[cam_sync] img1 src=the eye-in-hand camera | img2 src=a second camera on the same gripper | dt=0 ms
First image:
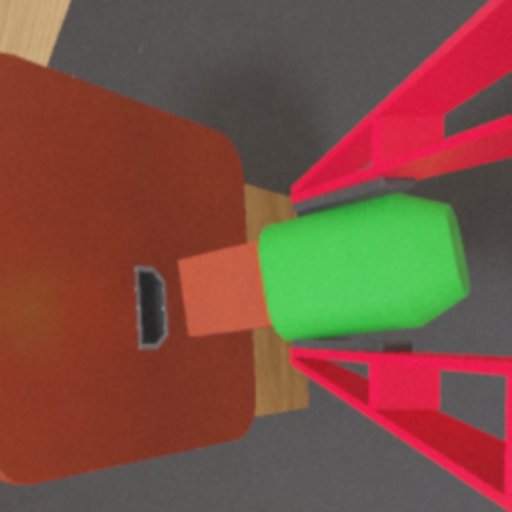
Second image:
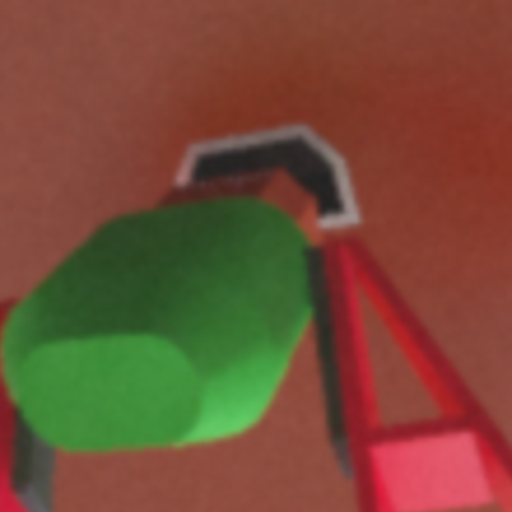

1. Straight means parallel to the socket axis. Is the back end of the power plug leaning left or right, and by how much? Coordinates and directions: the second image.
Left, 6°
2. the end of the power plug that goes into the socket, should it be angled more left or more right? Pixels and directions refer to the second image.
left
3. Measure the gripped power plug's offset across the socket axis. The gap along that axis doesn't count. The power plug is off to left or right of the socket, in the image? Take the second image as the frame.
Left
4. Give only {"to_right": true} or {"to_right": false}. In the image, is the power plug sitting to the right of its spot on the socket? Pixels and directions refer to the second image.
{"to_right": false}
